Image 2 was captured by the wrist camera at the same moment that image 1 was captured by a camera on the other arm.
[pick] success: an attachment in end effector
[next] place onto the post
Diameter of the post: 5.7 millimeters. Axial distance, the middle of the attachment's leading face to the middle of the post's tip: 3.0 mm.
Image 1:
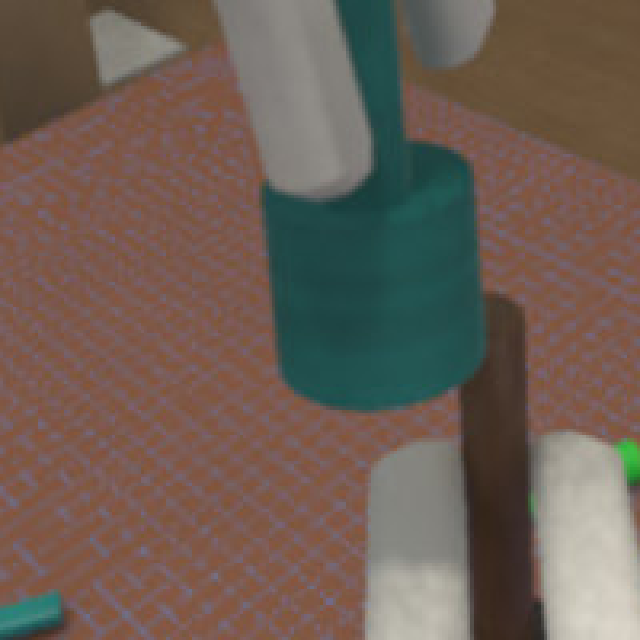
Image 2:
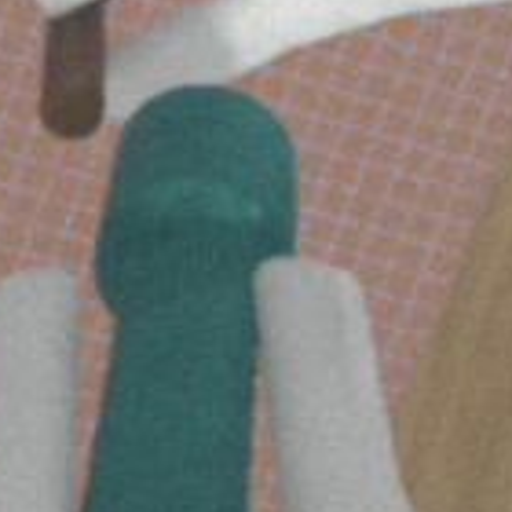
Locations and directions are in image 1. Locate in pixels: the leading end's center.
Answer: (382, 354)
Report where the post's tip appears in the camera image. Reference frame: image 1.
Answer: (489, 309)
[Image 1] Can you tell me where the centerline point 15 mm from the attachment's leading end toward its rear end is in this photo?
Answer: (365, 161)
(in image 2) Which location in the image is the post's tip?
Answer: (71, 112)
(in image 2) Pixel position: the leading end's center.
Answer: (206, 164)
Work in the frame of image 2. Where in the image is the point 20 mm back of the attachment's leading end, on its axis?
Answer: (186, 328)
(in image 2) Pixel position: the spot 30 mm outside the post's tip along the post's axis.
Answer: (60, 322)
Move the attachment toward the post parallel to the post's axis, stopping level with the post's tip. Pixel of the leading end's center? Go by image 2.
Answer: (204, 147)
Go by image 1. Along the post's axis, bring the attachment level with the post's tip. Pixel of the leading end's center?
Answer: (385, 388)
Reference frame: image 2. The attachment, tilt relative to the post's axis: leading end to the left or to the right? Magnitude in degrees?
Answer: 7° right
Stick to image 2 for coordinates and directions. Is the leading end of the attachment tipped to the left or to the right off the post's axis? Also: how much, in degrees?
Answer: 7° right
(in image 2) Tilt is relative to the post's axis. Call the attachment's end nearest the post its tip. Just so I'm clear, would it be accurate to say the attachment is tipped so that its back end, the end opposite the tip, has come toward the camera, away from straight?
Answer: No
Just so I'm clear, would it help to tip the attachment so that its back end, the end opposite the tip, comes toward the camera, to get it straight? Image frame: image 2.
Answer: Yes
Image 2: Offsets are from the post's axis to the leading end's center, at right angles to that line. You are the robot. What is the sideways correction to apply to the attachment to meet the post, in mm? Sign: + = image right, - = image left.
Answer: -11.1 mm
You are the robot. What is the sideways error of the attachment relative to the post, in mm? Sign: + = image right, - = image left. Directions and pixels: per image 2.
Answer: +11.1 mm
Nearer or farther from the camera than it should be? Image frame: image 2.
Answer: farther
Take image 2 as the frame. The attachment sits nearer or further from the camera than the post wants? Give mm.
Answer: Further, 3.6 mm.
